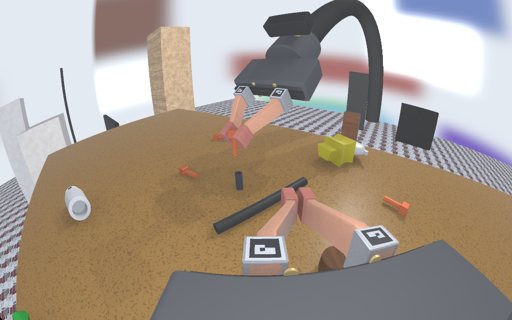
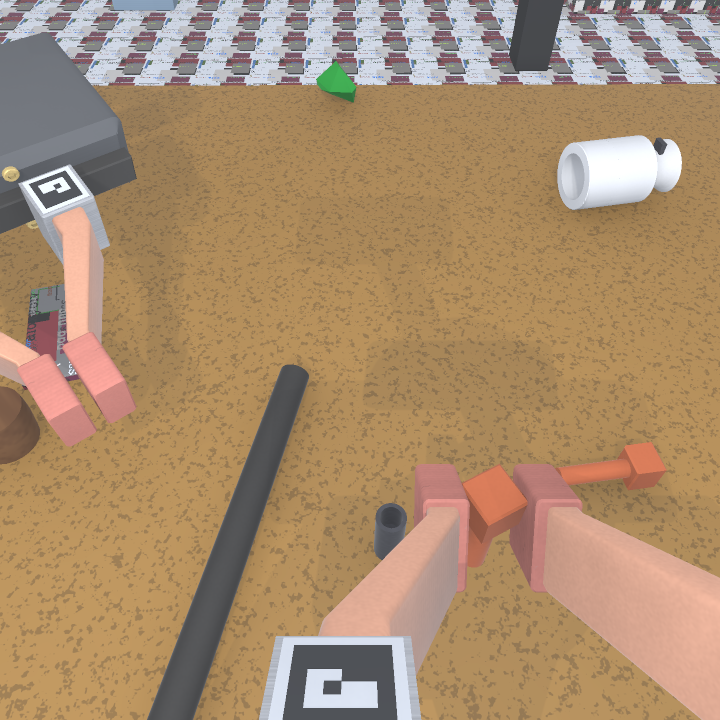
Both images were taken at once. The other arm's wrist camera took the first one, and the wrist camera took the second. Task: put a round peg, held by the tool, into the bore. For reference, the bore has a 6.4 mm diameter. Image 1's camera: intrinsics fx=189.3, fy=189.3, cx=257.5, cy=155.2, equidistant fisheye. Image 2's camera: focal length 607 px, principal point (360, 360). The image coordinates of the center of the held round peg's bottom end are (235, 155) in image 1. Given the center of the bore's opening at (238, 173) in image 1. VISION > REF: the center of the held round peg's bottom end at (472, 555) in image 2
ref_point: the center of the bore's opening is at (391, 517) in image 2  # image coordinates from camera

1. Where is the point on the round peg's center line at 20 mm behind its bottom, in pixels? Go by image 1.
(234, 139)
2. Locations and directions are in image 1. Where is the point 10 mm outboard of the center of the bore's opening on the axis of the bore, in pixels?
(237, 165)
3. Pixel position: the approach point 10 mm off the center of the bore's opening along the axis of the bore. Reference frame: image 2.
(392, 500)
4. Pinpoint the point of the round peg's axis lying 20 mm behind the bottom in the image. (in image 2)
(484, 520)
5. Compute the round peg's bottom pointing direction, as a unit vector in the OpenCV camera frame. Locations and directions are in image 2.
[0.00, 0.65, 0.76]
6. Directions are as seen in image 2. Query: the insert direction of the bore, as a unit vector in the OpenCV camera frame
[-0.01, 0.65, 0.76]
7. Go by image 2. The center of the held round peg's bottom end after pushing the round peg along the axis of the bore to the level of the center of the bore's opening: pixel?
(466, 572)
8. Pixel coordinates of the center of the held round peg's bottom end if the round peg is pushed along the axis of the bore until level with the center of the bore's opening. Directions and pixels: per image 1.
(236, 163)
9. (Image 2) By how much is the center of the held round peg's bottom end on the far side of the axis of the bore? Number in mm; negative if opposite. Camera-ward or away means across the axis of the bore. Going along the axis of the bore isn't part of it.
-10
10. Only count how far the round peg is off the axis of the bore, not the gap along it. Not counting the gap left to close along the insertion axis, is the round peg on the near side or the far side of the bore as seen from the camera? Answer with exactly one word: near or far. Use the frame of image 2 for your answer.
near
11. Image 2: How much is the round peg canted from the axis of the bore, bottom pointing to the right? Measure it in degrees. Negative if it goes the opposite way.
0
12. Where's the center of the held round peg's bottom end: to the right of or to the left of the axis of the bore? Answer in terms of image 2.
right
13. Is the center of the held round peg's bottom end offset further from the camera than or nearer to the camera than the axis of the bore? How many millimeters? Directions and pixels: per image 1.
further, 25 mm
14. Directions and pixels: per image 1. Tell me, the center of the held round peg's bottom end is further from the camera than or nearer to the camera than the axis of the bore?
further
